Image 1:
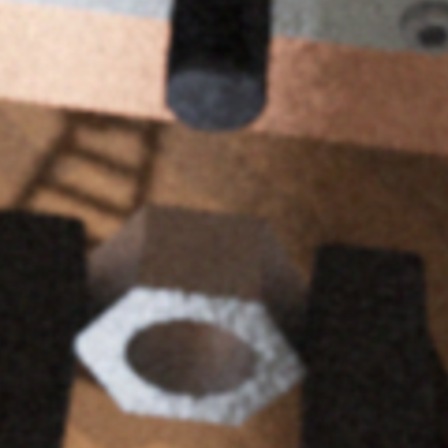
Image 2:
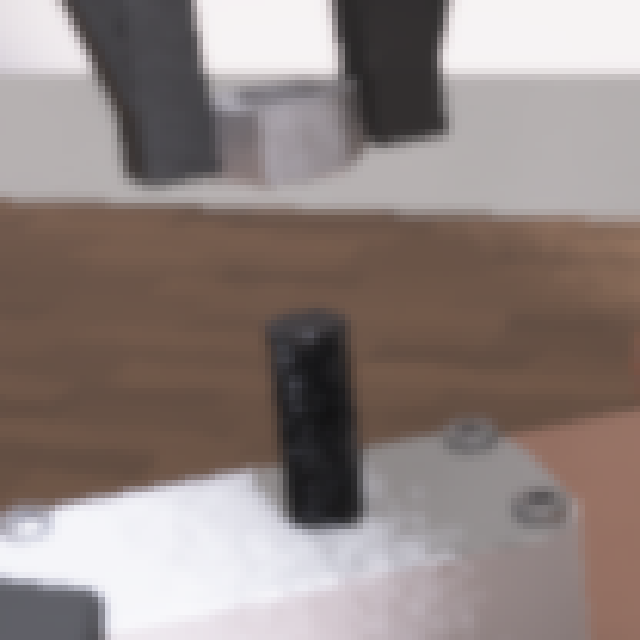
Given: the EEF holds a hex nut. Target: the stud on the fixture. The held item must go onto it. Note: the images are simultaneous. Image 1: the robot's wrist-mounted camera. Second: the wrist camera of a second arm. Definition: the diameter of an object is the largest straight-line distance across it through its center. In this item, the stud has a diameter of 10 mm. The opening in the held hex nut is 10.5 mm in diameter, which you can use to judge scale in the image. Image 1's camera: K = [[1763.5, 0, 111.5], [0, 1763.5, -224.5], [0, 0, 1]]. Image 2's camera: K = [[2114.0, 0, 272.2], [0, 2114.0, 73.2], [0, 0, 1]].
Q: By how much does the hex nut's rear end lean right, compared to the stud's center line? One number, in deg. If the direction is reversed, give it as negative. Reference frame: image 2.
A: -1

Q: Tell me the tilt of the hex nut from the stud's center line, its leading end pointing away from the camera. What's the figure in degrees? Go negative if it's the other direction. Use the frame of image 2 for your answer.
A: -2
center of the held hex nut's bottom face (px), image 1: (197, 269)
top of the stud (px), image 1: (214, 100)
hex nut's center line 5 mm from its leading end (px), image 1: (193, 321)
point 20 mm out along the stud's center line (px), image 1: (198, 288)
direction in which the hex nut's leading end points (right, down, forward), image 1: [0.11, -0.60, 0.79]
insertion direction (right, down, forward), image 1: [0.11, -0.62, 0.77]
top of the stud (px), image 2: (306, 321)
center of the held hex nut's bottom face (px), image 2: (288, 167)
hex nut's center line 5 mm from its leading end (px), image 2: (283, 124)
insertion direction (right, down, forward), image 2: [0.10, 0.97, 0.20]
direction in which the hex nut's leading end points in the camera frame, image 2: [0.11, 0.98, 0.18]
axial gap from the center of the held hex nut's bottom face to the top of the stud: 18 mm
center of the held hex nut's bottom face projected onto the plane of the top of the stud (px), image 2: (304, 321)
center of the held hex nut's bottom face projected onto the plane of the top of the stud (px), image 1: (212, 99)

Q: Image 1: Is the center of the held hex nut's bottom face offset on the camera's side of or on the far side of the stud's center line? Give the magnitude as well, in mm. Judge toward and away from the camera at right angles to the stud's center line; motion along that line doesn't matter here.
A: 0 mm

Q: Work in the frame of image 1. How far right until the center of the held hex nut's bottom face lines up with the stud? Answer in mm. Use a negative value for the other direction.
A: 0
